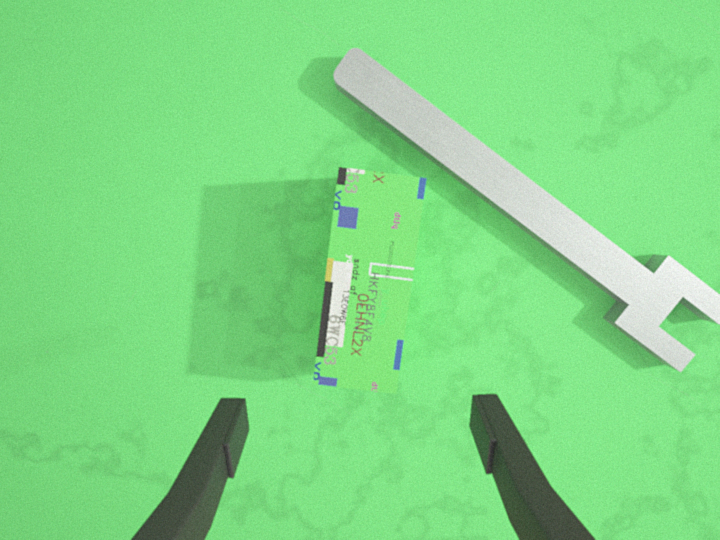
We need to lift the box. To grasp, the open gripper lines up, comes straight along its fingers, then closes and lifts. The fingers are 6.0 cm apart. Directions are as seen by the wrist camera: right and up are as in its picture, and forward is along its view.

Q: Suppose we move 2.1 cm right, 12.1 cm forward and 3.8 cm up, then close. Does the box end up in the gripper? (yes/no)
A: no
